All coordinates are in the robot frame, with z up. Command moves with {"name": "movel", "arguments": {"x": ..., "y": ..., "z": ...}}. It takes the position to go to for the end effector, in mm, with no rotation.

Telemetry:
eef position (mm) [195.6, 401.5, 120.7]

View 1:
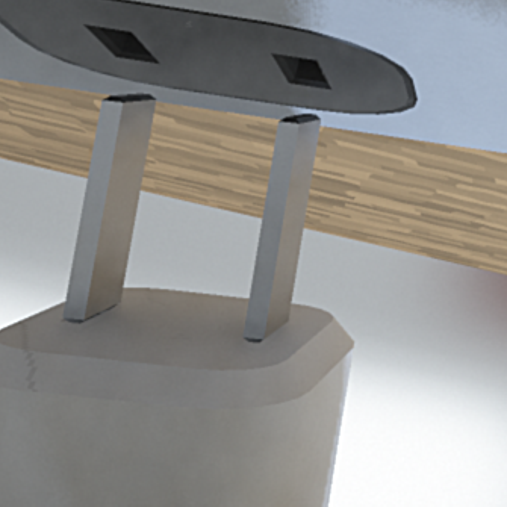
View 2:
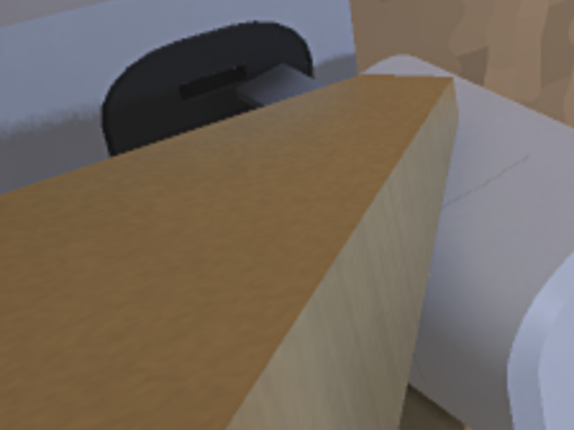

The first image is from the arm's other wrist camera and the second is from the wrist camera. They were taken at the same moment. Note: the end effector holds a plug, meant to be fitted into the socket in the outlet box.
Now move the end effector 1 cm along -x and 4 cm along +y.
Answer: {"name": "movel", "arguments": {"x": 185.6, "y": 441.5, "z": 120.7}}
